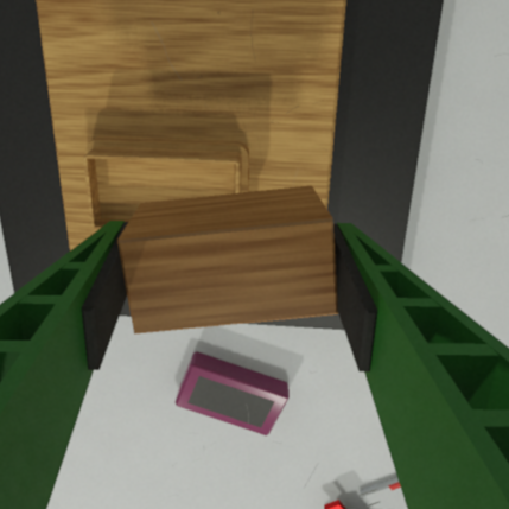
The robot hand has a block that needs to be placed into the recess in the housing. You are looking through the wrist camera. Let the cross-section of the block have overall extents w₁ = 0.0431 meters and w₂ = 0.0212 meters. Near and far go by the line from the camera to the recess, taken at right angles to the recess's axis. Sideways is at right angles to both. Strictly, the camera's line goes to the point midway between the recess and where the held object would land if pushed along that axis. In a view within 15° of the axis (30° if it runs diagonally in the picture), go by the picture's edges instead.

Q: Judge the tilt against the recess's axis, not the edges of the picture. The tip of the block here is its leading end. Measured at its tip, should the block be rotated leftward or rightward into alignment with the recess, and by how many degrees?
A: Rightward, 2°

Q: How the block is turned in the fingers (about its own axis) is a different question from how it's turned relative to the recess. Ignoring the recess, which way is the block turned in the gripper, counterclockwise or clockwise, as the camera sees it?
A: It's turned counterclockwise in the gripper.

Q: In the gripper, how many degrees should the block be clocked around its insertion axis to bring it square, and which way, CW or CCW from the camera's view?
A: 7° CW

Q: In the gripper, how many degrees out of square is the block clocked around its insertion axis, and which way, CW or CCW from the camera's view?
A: 7° CCW

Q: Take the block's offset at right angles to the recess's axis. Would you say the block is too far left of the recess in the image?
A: No

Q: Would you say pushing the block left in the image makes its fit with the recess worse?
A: No

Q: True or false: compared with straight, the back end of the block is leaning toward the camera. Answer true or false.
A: true

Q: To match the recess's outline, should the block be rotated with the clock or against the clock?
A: with

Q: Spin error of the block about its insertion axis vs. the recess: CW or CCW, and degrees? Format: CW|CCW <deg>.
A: CCW 7

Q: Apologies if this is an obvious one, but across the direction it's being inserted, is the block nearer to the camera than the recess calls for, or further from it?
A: nearer
